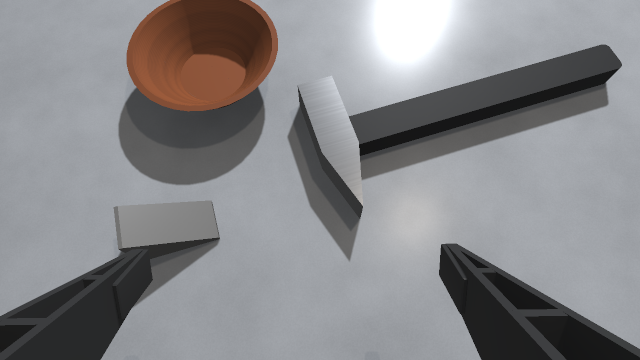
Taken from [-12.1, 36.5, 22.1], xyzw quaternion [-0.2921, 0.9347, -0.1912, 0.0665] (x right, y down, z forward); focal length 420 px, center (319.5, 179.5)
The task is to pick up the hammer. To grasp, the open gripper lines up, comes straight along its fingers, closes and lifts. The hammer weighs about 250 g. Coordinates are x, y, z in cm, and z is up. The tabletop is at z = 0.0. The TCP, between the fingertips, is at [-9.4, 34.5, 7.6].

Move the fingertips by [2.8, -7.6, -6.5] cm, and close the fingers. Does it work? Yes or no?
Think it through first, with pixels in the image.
Open fingertips: [252, 149] and [431, 146]
Their height above the table: 1.2 cm
Way in: clear.
The fingers overlap it by 1.7 cm from their tips.
Width at the pads: 2.3 cm
Once gripped, the pads press on it about 10° from head-on.
Weight: about 250 g
Center of mass: [351, 131]
The pads can hold that.
Answer: Yes
